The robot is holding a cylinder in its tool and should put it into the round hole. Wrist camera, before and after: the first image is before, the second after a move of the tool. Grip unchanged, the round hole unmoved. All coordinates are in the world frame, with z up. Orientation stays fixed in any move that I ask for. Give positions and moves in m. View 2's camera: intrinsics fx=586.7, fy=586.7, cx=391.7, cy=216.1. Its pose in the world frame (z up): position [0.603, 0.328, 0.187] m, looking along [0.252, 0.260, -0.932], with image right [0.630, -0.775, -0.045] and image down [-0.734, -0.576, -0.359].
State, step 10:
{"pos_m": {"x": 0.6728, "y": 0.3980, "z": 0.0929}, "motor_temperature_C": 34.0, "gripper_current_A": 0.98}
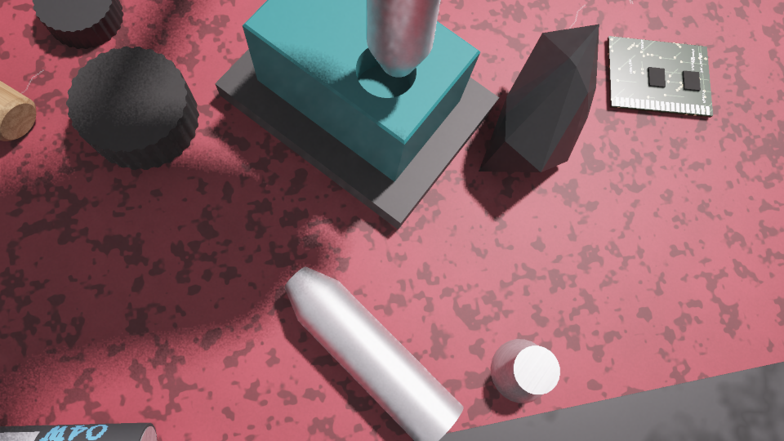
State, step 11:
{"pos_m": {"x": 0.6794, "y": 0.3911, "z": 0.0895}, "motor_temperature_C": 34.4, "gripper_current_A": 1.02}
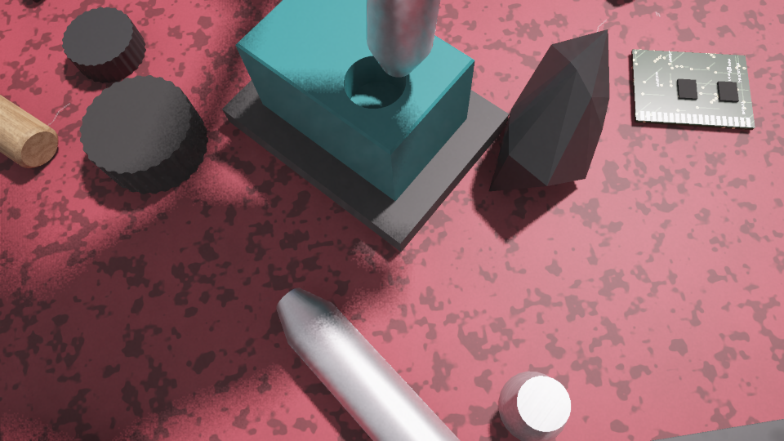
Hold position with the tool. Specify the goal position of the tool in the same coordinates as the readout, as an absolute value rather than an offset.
{"x": 0.6794, "y": 0.3911, "z": 0.0895}
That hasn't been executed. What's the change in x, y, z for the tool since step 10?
{"x": 0.0066, "y": -0.0069, "z": -0.0034}
